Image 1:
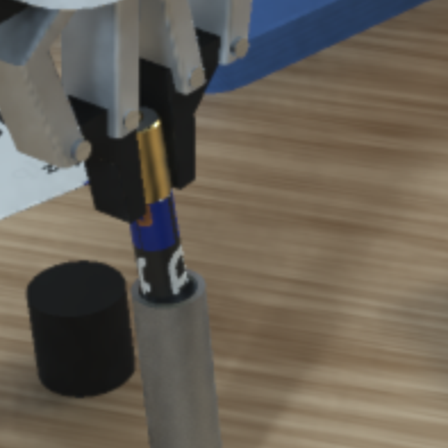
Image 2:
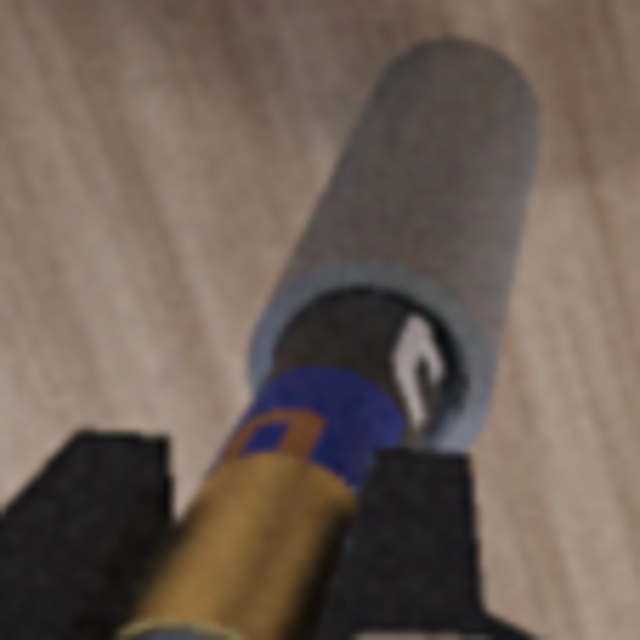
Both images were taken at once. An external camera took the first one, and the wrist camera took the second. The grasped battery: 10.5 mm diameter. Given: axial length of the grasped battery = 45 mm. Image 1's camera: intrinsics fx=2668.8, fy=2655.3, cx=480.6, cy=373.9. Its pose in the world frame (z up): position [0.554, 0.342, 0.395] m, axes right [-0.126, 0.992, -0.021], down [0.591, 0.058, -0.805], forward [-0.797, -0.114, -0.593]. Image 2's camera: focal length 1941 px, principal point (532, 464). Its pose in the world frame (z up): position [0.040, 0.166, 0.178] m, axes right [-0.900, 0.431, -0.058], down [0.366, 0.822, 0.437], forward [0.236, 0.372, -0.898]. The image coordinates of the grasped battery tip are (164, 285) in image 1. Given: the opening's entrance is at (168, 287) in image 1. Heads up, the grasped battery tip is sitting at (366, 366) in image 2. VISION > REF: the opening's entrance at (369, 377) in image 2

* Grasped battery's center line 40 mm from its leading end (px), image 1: (138, 134)
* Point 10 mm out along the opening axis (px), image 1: (164, 250)
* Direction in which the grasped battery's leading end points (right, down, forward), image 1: [0.06, 0.78, 0.62]
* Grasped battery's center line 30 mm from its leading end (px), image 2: (259, 579)
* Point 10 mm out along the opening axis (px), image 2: (348, 441)
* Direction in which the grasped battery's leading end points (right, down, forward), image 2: [0.11, -0.42, 0.90]
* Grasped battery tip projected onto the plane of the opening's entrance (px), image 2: (366, 363)
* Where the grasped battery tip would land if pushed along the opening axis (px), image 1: (164, 286)
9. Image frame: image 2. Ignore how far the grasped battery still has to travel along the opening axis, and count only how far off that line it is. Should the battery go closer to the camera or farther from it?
Farther
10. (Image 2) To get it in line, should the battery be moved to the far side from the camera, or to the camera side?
To the far side from the camera, 1 mm.
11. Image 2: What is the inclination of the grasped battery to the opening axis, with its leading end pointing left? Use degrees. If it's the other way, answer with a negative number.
-3
